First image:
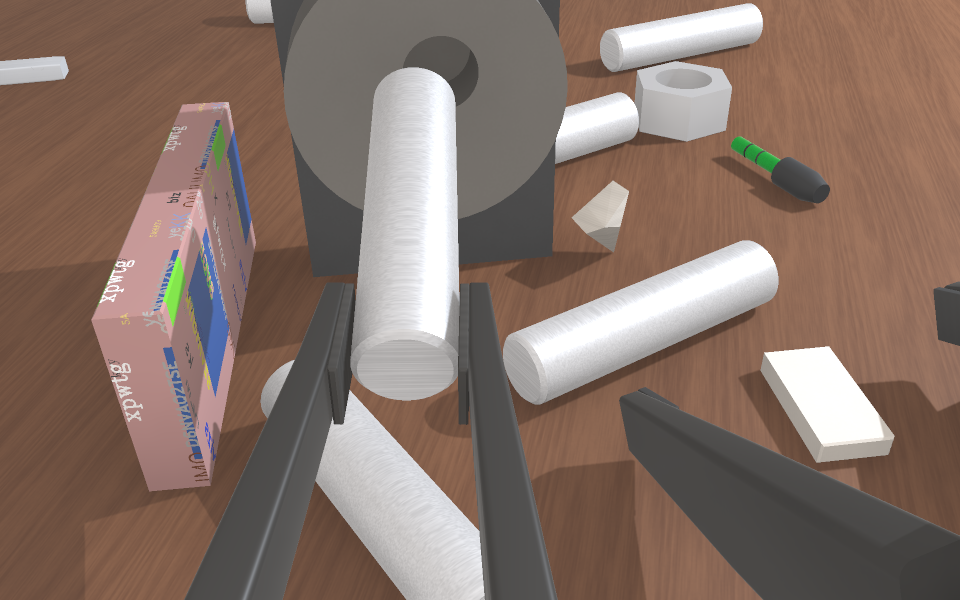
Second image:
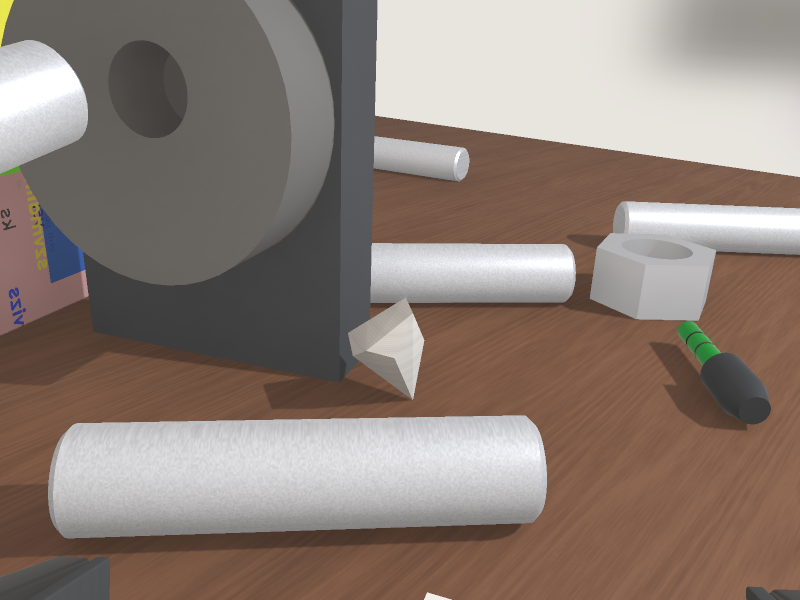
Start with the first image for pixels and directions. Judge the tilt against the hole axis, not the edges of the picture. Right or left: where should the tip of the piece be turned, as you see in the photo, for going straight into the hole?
left
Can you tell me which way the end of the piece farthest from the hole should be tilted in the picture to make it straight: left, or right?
Right
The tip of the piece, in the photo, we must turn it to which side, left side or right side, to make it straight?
left
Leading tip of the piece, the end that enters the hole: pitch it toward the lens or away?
Away
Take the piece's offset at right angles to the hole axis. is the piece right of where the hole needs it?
no
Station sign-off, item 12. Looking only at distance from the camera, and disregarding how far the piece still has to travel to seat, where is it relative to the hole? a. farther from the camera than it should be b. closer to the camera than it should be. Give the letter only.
b
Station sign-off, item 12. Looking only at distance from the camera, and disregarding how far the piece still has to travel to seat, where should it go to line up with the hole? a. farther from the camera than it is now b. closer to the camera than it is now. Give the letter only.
a
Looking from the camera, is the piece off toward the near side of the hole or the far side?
Near side
